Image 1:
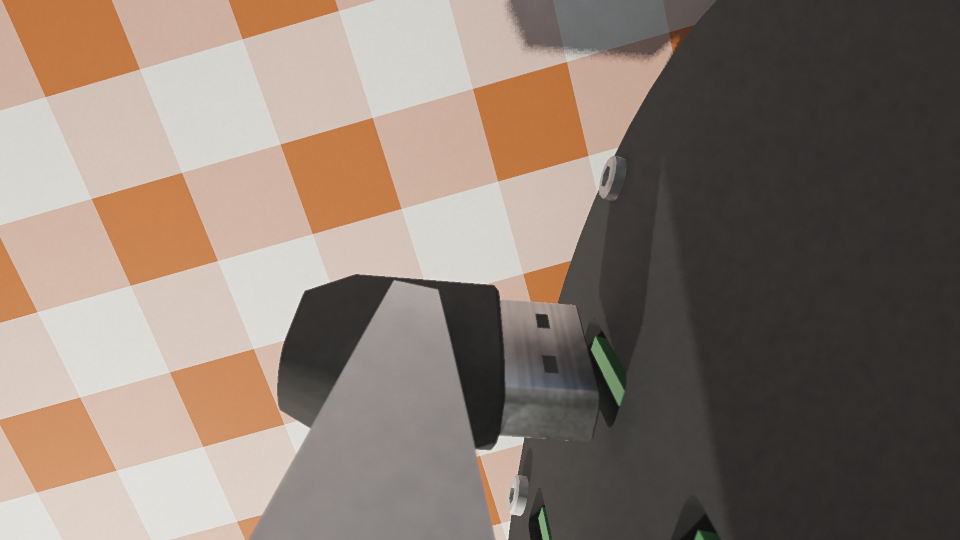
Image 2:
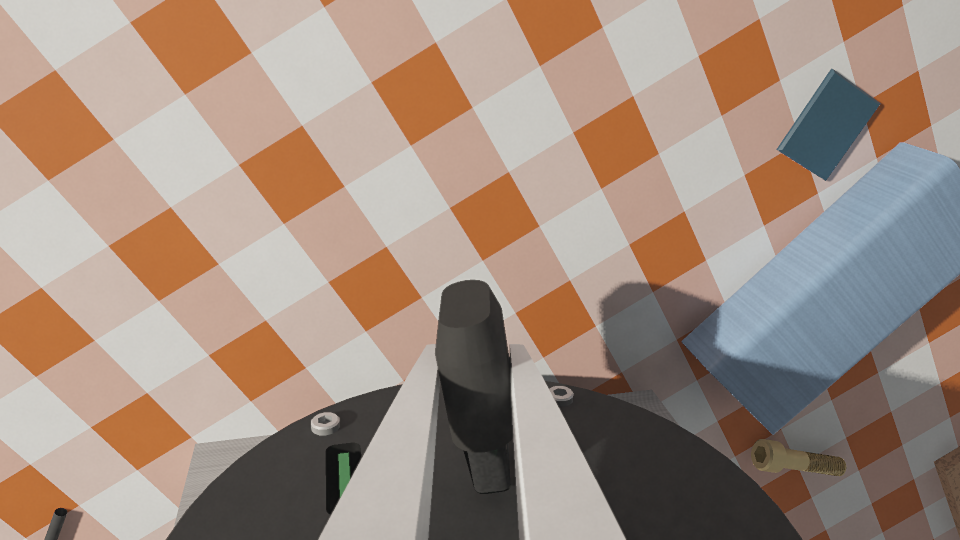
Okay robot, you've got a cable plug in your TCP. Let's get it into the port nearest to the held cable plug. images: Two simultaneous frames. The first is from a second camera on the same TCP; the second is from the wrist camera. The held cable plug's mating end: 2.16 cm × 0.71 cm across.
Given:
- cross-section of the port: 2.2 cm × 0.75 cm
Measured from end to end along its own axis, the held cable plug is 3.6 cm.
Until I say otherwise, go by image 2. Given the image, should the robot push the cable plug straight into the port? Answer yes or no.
No. Tilt the cable plug's back end 8° right, pivoting on its tip. Turn it 12° counterclockwise, as seen from its back end. Move the cable plug 1.8 mm left and 3.6 mm away from the camera. Then slide it straight in.
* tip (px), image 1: (583, 367)
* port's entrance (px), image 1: (600, 367)
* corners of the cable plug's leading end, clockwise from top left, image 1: (576, 300), (602, 399), (591, 448), (567, 343)
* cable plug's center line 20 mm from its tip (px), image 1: (425, 356)
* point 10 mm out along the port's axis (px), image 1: (528, 351)
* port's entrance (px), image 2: (483, 458)
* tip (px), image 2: (491, 455)
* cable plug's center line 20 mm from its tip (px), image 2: (477, 375)
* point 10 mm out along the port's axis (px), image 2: (483, 419)
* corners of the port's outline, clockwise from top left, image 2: (457, 429), (489, 425), (513, 490), (476, 495)
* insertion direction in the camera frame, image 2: [0.00, 0.92, 0.40]
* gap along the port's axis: 3.5 mm
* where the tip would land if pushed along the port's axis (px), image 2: (491, 469)
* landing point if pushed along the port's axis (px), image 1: (608, 373)
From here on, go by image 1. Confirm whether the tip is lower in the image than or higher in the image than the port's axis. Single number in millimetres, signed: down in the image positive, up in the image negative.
0.6
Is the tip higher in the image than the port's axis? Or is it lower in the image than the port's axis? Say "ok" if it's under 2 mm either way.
ok
